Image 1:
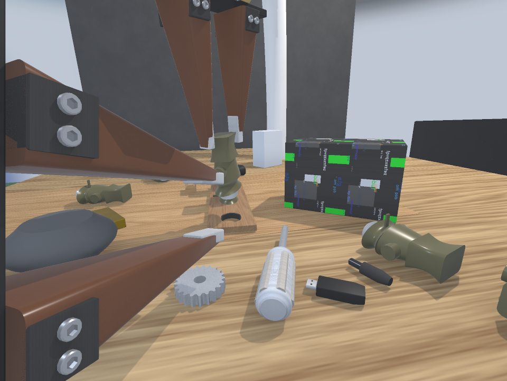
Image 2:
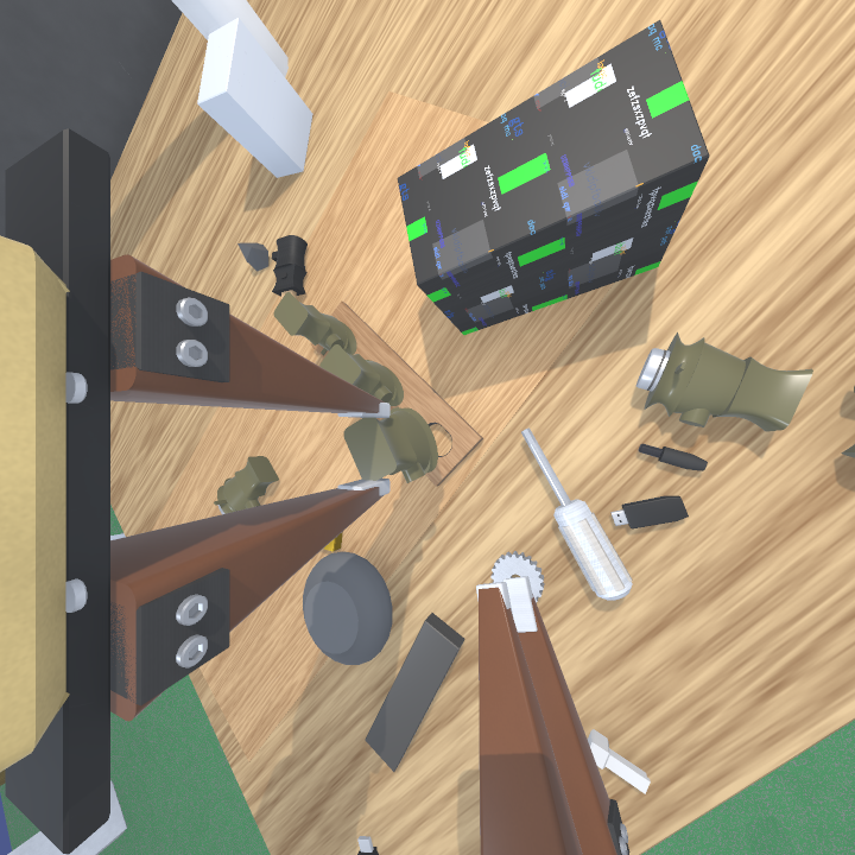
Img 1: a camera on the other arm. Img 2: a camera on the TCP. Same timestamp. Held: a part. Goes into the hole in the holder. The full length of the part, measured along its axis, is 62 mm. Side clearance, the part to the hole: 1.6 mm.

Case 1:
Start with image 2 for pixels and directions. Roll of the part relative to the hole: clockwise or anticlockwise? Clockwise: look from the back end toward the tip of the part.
Clockwise

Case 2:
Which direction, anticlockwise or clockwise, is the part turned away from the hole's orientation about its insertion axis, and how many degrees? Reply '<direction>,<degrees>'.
clockwise,21

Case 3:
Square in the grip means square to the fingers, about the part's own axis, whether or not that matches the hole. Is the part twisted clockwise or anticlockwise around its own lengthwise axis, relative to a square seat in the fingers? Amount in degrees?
Anticlockwise, 26 deg

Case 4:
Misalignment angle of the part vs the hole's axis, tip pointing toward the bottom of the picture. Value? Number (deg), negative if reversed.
-7

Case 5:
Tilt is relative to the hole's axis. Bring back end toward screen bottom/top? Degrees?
Toward screen top, 7°

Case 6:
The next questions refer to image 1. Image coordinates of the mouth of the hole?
[231, 217]

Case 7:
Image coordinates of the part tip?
[229, 195]

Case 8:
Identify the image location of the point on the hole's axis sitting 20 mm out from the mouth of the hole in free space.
[230, 199]

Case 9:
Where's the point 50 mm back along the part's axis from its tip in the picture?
[223, 147]

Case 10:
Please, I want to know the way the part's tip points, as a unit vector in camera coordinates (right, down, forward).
[0.08, 0.92, 0.38]

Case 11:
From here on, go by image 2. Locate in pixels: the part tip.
[421, 438]

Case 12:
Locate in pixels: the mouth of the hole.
[436, 439]

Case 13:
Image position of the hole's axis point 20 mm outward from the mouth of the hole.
[424, 438]

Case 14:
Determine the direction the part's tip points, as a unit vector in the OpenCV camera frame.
[0.39, -0.05, 0.92]

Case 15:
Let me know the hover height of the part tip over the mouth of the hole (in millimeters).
25 mm

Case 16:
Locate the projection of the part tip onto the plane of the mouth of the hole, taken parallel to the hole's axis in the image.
[435, 440]

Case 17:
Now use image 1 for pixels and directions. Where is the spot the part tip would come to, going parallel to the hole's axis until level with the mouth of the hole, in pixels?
[230, 217]
